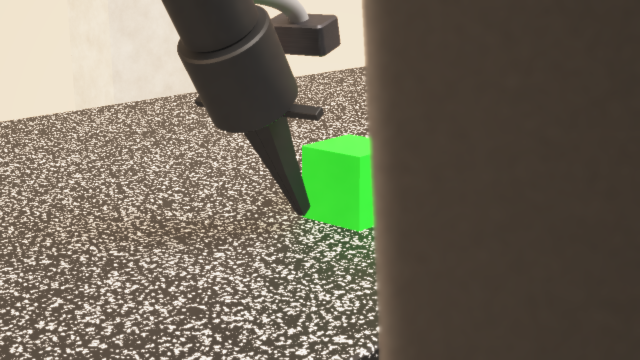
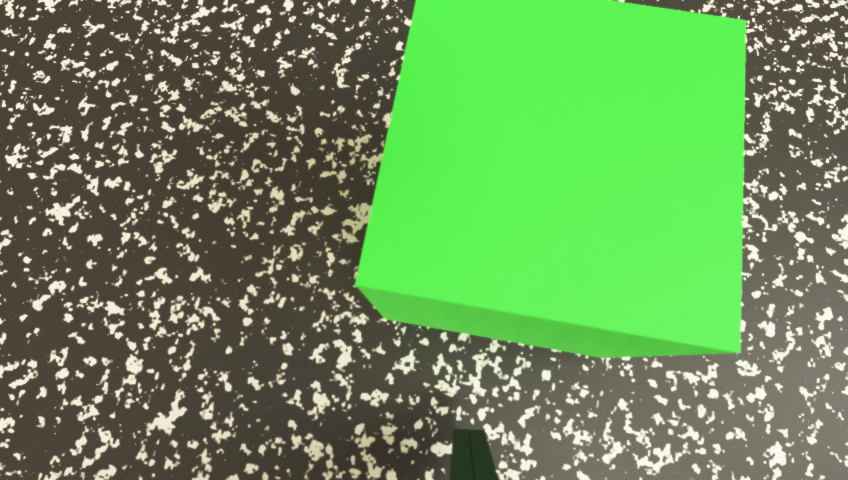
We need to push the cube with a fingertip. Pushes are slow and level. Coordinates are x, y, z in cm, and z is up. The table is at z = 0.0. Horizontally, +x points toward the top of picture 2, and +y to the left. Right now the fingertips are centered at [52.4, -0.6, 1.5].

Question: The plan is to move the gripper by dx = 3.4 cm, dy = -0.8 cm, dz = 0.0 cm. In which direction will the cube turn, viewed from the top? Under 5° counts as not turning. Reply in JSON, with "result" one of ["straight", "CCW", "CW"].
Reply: {"result": "straight"}

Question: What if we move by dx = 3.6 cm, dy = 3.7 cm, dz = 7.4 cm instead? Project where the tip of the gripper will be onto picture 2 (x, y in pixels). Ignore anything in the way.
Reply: [119, 145]

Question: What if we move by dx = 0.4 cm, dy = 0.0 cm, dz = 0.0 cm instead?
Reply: [466, 425]
